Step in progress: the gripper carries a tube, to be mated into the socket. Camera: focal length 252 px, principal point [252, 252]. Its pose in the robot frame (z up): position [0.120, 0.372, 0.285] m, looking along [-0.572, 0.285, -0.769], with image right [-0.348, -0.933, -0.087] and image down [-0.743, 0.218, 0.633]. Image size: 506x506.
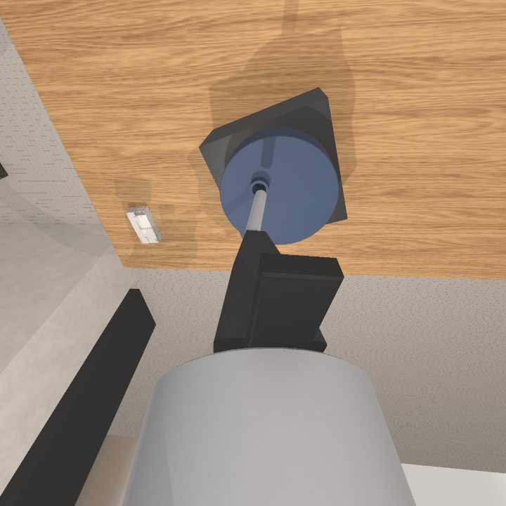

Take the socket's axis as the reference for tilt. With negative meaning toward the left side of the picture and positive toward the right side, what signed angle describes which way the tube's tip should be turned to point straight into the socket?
-2°
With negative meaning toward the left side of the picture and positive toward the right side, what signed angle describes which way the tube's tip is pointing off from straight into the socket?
+2°
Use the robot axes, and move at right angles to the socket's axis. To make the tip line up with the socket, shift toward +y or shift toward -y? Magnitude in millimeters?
+y, 3.4 mm
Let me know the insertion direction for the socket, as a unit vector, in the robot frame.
[0.00, 0.00, -1.00]
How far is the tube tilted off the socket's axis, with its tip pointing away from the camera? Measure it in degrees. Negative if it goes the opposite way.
1
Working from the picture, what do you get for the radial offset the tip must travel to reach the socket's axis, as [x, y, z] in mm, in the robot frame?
[-2.3, 3.4, 0.0]
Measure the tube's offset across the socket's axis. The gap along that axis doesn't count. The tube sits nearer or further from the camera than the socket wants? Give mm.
Nearer, 3.6 mm.
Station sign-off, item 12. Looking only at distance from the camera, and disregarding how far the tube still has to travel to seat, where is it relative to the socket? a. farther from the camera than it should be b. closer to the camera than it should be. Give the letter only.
b
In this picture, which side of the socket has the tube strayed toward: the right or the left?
It has strayed toward the right.
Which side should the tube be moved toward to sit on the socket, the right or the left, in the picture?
left
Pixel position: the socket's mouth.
[259, 189]
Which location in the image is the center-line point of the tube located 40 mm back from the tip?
[254, 223]
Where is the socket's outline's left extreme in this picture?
[252, 188]
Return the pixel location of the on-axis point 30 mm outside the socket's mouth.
[256, 208]
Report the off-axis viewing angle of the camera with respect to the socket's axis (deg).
26 degrees
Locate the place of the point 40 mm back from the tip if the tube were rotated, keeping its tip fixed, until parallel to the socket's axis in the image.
[256, 224]
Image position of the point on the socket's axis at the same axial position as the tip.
[257, 199]
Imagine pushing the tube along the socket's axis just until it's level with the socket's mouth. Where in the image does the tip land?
[262, 186]
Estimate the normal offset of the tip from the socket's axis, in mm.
4.1 mm
